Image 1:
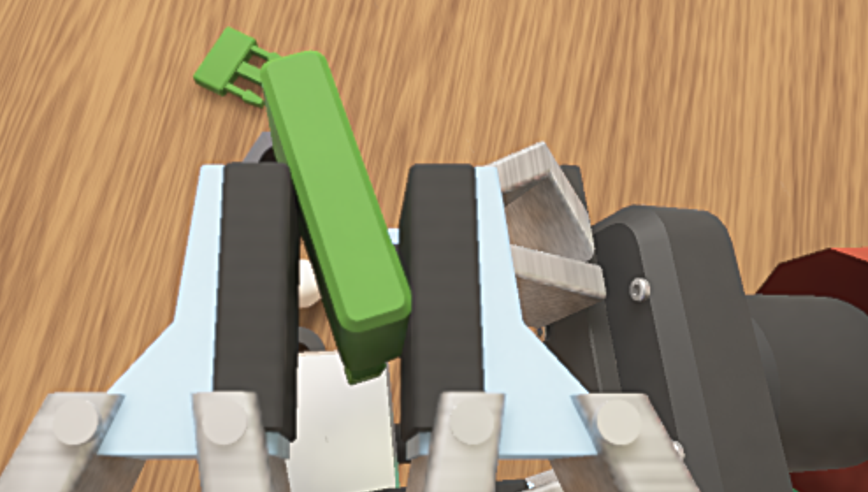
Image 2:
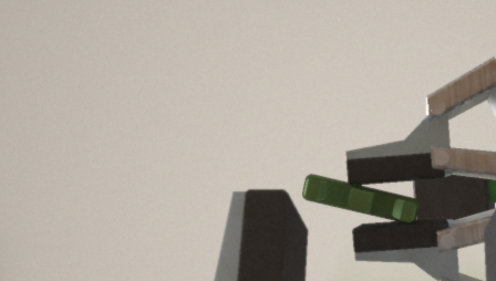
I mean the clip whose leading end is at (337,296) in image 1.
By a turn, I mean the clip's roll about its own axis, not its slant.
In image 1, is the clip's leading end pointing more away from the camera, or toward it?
Away
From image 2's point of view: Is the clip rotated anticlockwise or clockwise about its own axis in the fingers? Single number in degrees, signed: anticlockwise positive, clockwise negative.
-18
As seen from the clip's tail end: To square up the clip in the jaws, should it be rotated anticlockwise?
No
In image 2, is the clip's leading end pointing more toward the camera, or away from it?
Toward
